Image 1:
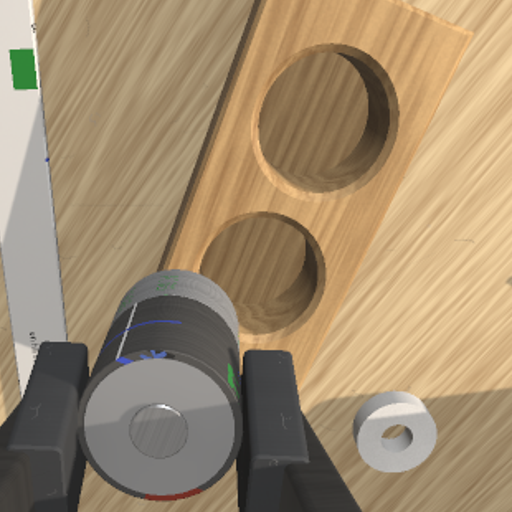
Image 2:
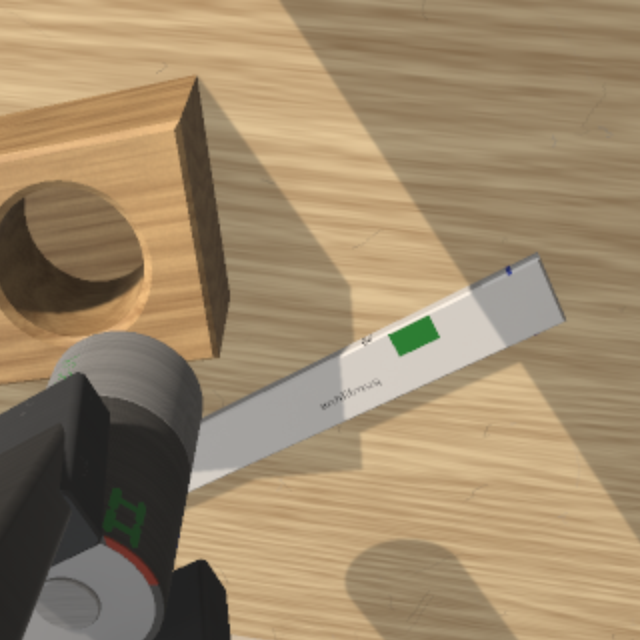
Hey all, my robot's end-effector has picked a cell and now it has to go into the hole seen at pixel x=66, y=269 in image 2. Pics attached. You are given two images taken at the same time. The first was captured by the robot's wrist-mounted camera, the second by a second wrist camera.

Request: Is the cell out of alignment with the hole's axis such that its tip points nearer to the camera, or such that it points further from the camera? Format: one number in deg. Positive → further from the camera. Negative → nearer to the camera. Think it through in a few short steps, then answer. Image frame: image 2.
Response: If it were straight, the cell would be seen about 32° from end-on
It's seen about 34° from end-on
Its back end leans 34 - 32 = 2° further from the camera, so its tip points nearer to the camera
=> -2
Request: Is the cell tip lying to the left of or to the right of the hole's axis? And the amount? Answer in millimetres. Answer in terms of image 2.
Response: 22.2 mm right
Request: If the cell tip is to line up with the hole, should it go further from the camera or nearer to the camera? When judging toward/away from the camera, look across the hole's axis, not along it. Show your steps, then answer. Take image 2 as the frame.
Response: Image 2: tip at [125, 400], hole at [66, 269]
Image 1: tip at [176, 331], hole at [258, 280]
Let g be the gap along the axis, d the offset away from image 2's camera, and s the offset to the right in image 2
s ≈ 22.2 mm
In image 2 it looks 17.7 mm out along the axis: 0.45 g + 0.89 d - 0.1 s = 17.7
In image 1 it looks 7.4 mm out along the axis: 0.28 g - 0.89 d + 0.35 s = 7.4
Solving: g = 26.8 mm, d = 8.8 mm
=> nearer
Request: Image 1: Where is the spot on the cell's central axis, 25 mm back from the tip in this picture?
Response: [170, 364]
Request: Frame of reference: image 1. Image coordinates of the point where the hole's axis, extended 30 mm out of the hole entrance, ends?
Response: [266, 313]
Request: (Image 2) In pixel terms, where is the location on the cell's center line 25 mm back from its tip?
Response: [105, 471]
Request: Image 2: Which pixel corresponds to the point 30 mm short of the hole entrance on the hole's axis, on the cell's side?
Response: [35, 332]
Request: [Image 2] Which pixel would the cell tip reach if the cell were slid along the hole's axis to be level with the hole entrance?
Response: [143, 341]
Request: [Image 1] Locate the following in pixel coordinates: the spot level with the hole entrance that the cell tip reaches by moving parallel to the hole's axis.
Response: [178, 300]
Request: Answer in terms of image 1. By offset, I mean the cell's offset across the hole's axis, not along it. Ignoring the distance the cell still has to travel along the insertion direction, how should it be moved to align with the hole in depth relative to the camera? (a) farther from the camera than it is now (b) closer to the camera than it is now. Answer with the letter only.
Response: b
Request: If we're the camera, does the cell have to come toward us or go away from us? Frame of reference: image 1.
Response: toward us
